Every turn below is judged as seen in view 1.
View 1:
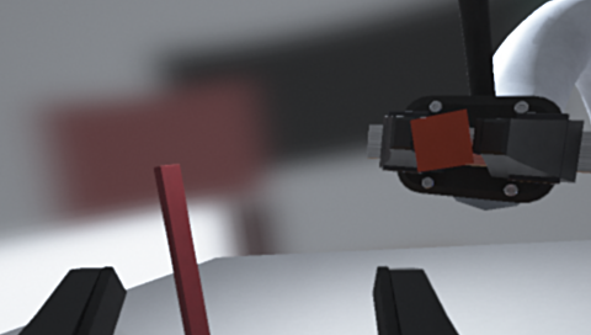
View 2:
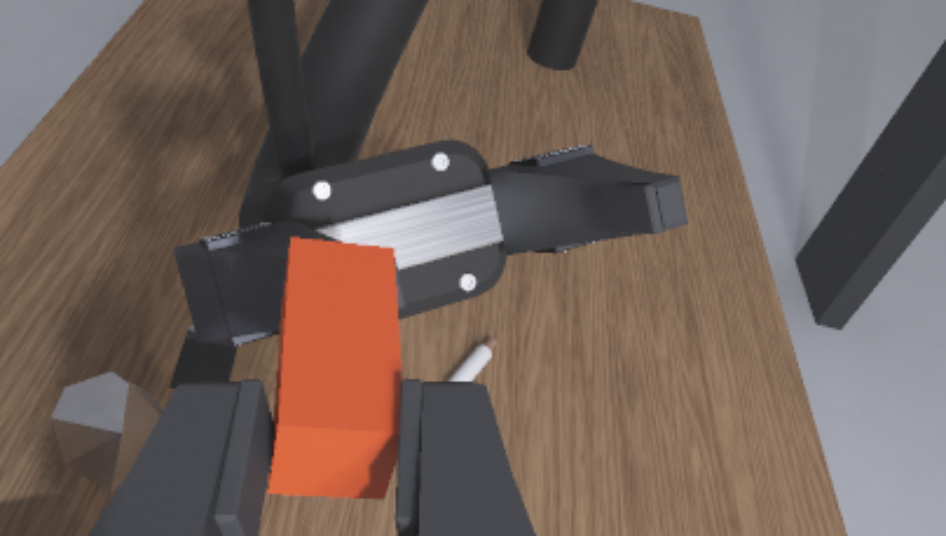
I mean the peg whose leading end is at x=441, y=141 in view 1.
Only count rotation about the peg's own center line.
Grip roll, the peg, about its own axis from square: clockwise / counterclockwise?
Counterclockwise

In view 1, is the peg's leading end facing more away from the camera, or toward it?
Toward
